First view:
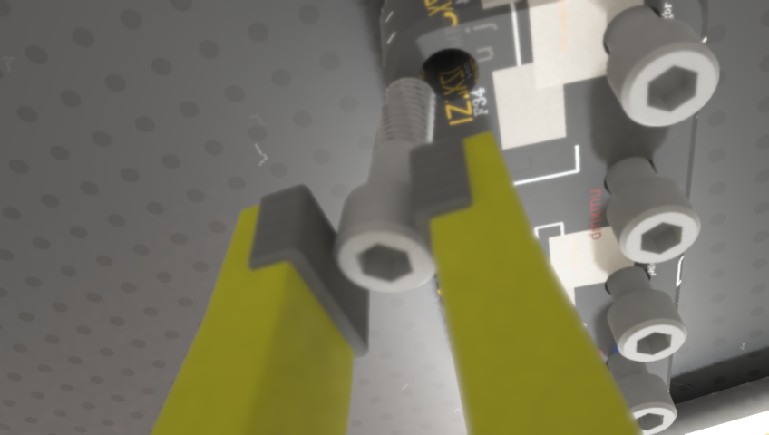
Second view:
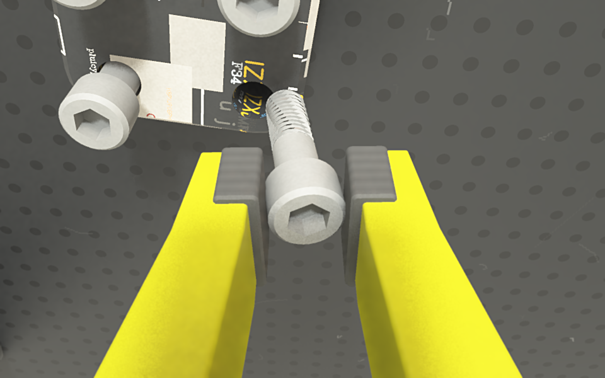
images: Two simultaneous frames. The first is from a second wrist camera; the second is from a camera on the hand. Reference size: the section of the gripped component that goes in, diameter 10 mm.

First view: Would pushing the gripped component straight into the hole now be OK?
Not yet. Tilt the gripped component's back end 10 deg right and 2 deg closer to the camera, pivoting on its leading end. Move the gripped component 8.0 mm right and 1.8 mm closer to the camera. Then push it straight in.
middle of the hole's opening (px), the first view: x=449, y=75
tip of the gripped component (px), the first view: x=410, y=98
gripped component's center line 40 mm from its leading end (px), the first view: x=385, y=257
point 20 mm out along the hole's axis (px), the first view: x=462, y=135
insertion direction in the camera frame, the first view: [-0.04, -0.66, 0.75]
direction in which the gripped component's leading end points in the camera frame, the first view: [0.12, -0.71, 0.69]
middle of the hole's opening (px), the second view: x=253, y=100
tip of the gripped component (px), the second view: x=284, y=105
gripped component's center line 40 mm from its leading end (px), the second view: x=307, y=216
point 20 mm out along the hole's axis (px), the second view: x=244, y=148
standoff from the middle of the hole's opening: 2.6 mm
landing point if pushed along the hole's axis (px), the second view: x=285, y=100
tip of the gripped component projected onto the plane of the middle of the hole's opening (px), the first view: x=409, y=91
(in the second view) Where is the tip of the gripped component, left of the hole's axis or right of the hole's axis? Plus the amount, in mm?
right, 8.0 mm
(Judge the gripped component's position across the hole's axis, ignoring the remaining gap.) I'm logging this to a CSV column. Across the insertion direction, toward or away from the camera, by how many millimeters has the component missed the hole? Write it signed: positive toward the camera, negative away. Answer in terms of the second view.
1.8
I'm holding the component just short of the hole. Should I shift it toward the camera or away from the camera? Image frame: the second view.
I should shift it away from the camera.
